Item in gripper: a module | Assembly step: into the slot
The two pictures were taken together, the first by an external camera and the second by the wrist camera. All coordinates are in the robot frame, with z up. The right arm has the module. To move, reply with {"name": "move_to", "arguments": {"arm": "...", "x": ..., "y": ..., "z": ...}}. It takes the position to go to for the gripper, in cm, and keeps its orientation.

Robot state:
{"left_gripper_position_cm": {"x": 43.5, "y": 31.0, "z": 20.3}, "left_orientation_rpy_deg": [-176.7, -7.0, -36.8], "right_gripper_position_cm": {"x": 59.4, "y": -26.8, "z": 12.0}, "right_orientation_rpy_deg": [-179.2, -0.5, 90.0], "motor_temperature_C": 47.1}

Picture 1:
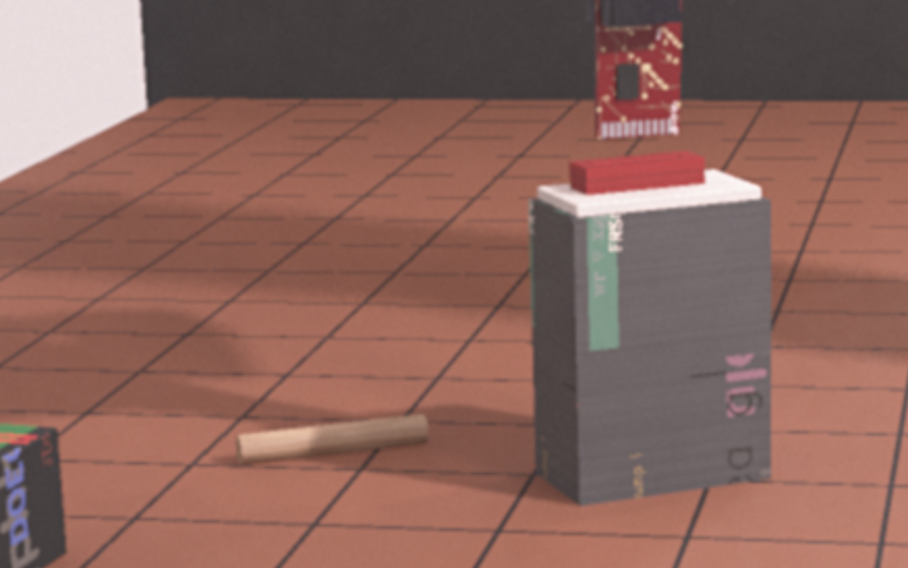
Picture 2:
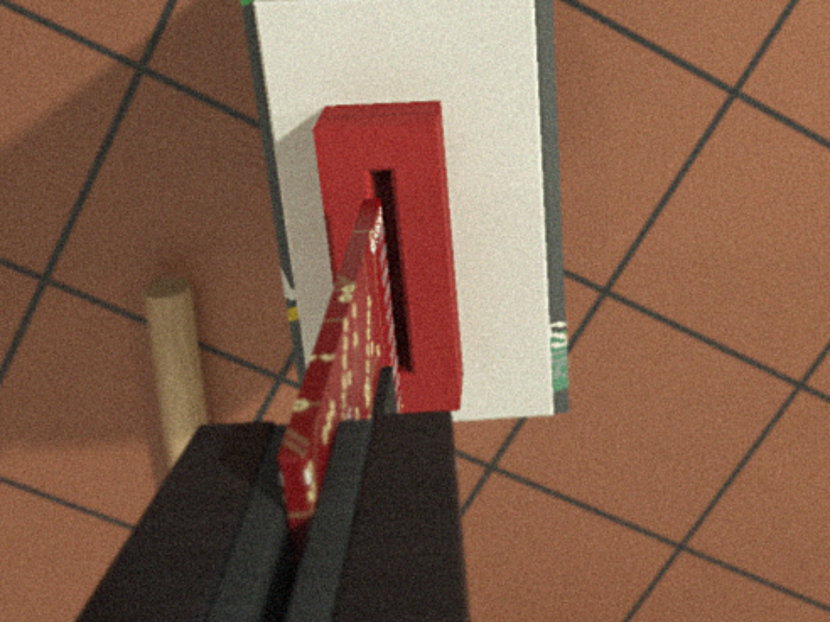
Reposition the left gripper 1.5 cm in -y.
{"name": "move_to", "arguments": {"arm": "left", "x": 43.5, "y": 29.5, "z": 20.3}}
